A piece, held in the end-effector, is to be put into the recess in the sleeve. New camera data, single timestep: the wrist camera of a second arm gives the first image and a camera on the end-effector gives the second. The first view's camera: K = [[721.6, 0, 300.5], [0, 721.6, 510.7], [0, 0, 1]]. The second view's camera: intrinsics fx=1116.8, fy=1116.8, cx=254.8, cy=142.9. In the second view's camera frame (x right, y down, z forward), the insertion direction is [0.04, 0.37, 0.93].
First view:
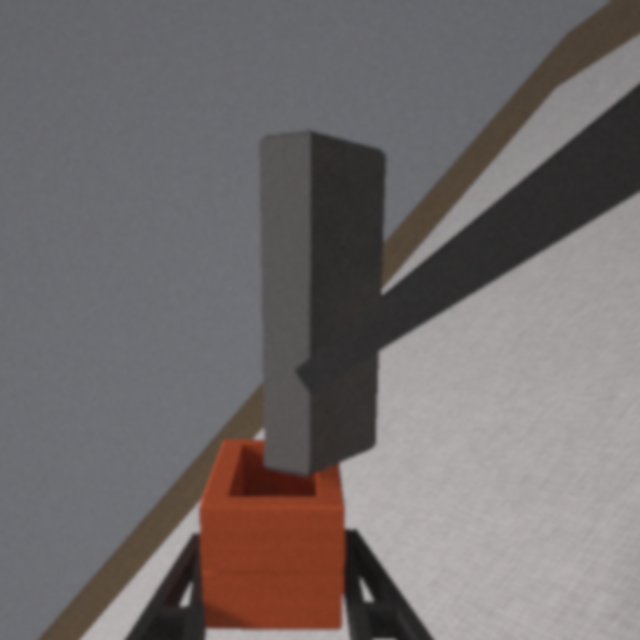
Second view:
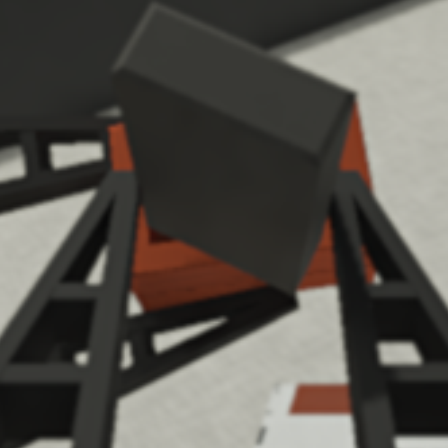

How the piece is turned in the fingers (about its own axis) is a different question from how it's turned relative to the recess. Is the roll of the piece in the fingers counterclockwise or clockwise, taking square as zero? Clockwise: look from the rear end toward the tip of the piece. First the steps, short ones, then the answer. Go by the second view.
Across its tip, its midline runs from (167, 203) to (302, 266)
Square in the fingers, that would run from (158, 234) to (309, 234)
So it's rolled about 26° clockwise
So: clockwise
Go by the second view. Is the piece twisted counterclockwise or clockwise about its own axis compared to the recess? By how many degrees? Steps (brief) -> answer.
Across its tip, its midline runs from (167, 203) to (302, 266)
Matched to the recess, that would run from (158, 243) to (308, 225)
So it's rolled about 33° clockwise
So: 33 degrees clockwise
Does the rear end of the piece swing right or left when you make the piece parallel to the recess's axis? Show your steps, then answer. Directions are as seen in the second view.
Tip at (234, 234)
50 mm back along its center line: (234, 90)
If it were straight, that would be at (207, 93)
The difference has a component of 27.3 px right
At about 9.64 px/mm, that's 27.3 / 9.64 = 2.8 mm
Its rear end leans asin(2.8 / 50) = 3° that way, so its tip points left
So: left
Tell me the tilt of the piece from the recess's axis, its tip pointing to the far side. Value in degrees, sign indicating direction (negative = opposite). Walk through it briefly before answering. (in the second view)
If it were straight, the piece would be seen about 17° from end-on
It's seen about 17° from end-on
Its rear end leans 17 - 17 = 0°
So: 0
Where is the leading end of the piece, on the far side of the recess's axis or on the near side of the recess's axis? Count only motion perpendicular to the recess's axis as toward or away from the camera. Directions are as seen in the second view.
near side
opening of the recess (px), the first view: (276, 468)
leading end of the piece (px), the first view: (323, 459)
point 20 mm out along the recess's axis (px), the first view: (275, 362)
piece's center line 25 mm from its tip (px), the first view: (324, 319)
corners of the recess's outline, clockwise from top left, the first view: (242, 444), (316, 445), (318, 497), (227, 496)
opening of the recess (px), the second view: (243, 182)
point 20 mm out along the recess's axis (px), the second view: (235, 132)
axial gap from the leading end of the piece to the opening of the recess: 2.5 mm
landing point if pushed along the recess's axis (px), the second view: (235, 239)
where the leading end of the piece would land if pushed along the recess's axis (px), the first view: (322, 472)
